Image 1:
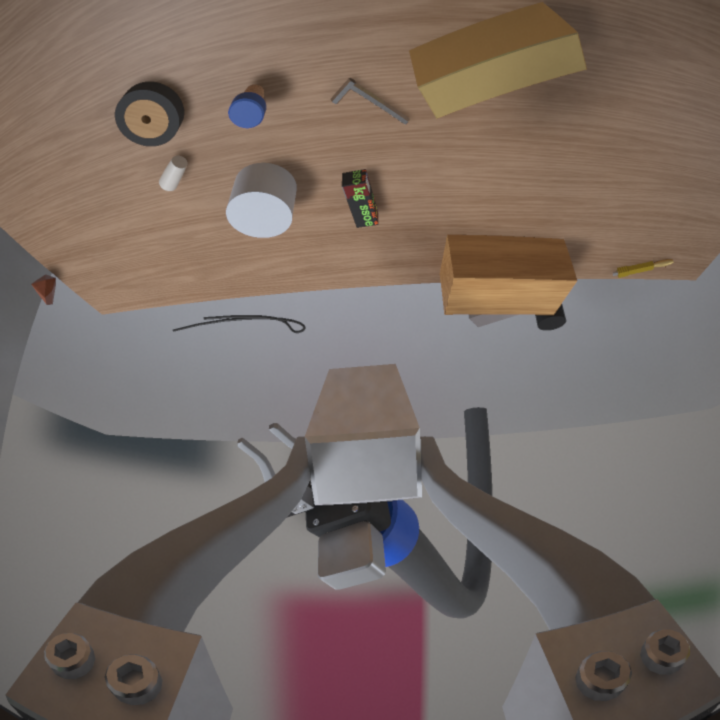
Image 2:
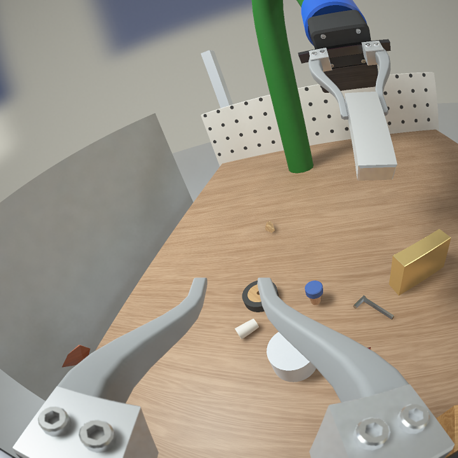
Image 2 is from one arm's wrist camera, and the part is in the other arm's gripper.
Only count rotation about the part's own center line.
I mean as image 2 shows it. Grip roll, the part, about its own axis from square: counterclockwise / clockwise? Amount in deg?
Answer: 5 degrees clockwise
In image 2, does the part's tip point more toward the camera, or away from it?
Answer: Toward
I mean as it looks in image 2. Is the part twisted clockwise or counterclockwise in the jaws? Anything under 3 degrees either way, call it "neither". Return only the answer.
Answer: Clockwise
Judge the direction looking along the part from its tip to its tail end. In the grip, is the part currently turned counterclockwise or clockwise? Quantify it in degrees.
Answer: 5 degrees clockwise
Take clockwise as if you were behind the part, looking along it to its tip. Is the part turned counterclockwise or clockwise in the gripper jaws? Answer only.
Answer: Counterclockwise
